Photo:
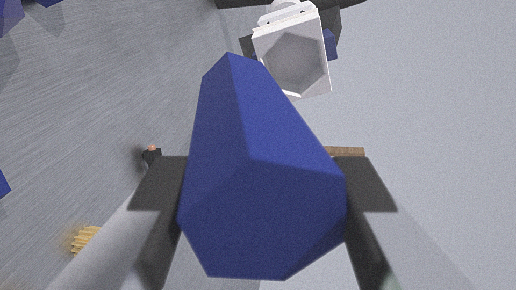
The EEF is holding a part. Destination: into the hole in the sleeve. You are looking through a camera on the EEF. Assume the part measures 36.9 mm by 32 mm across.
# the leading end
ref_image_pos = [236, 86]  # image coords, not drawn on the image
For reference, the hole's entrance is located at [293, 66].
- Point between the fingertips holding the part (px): [261, 170]
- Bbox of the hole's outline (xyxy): [262, 33, 324, 94]
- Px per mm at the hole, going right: 1.6
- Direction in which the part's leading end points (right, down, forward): [-0.14, -0.50, 0.86]
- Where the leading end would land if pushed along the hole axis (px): [243, 68]
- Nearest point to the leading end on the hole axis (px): [295, 83]

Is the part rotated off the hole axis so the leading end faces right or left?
Left

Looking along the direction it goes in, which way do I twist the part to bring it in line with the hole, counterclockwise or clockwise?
Twist it 6° counterclockwise.

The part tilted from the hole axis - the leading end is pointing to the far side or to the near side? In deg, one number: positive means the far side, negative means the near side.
6

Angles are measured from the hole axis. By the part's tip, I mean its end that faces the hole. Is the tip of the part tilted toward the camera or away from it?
away

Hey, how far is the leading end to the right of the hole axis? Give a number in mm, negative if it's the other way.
-30.9

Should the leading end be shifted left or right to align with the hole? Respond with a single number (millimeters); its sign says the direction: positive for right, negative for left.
30.9

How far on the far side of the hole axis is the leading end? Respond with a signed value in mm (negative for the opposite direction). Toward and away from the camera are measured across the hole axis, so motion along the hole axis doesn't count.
6.6

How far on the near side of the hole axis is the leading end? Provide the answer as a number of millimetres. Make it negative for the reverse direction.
-6.6
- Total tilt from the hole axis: 14°
